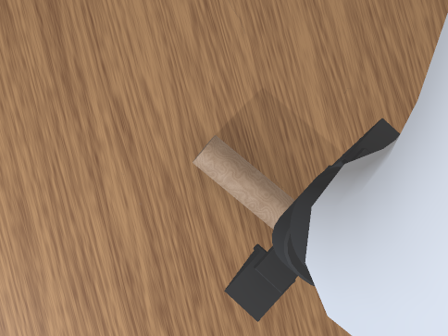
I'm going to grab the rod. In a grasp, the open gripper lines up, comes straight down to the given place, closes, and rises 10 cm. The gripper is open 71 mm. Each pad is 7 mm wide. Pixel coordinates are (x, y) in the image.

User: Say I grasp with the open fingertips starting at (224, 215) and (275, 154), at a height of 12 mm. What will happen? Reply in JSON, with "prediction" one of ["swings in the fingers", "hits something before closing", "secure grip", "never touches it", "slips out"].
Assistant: {"prediction": "secure grip"}
